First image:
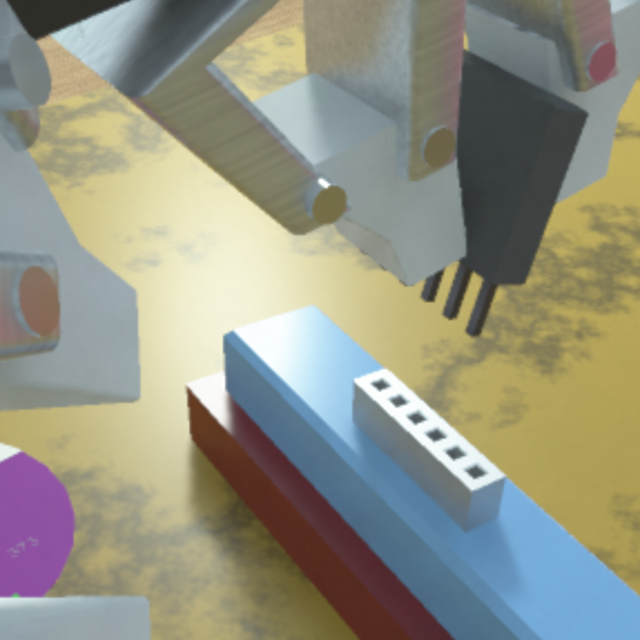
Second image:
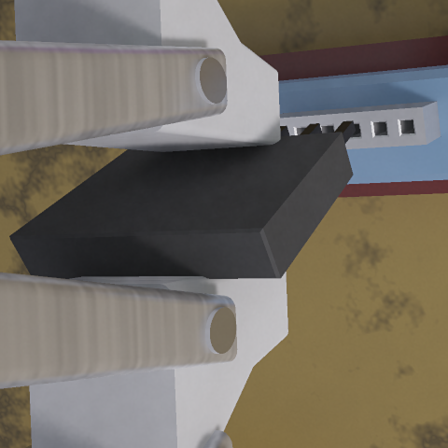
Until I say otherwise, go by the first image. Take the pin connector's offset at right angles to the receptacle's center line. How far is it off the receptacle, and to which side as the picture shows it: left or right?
3.5 mm to the left
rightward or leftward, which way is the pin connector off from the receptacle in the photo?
leftward
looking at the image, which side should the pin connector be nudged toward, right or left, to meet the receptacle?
right
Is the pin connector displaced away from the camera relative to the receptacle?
No
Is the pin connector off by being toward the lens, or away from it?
Toward the lens, 1.9 mm.
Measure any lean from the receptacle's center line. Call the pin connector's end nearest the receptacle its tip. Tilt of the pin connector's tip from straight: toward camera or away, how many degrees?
Toward, 11°
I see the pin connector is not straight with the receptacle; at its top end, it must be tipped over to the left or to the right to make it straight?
It must be tipped to the left.
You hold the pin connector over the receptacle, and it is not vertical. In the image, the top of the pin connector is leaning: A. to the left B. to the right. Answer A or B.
B
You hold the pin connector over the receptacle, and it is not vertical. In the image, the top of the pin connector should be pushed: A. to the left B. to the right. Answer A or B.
A
